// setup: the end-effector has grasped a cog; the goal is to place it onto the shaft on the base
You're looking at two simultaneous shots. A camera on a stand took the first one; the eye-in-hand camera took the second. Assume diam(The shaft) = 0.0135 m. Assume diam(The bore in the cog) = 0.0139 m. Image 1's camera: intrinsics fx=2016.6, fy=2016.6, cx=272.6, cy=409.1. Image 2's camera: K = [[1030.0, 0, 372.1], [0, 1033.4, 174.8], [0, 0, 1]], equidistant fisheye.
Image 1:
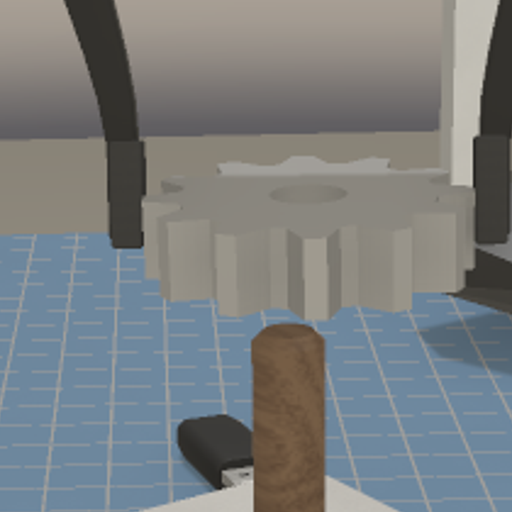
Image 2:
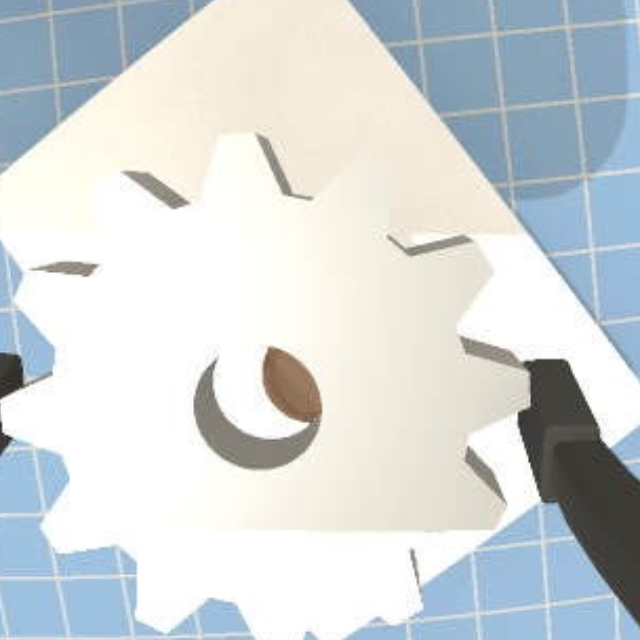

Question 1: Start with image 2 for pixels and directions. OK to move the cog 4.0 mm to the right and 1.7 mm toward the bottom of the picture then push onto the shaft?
Yes. It's already straight, so go ahead.
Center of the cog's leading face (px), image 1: (309, 270)
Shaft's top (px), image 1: (288, 330)
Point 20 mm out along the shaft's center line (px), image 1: (287, 223)
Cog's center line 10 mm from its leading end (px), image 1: (308, 216)
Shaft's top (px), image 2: (310, 377)
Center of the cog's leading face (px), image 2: (270, 383)
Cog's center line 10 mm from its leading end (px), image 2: (261, 400)
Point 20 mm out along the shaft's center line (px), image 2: (297, 413)
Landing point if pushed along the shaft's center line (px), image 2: (280, 364)
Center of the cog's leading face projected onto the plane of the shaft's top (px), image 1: (309, 333)

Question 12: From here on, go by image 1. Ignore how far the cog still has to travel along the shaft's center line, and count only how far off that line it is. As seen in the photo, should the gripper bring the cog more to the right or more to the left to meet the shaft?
It should bring it more to the left.

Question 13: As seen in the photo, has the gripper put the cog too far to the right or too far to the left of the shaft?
It has put it too far to the right.

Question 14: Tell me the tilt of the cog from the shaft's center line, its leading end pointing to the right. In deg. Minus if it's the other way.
1
